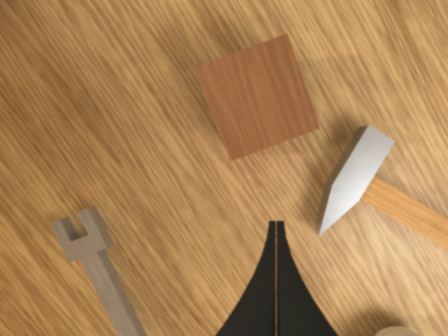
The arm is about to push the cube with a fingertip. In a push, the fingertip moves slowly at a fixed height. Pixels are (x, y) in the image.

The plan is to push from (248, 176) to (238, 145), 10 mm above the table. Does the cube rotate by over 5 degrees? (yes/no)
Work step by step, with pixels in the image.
In the image, it goes mostly up.
The center of mass is at (260, 105).
The push's line passes left of the center of mass.
Pushing up, left of the center of mass, turns it clockwise.
Answer: yes
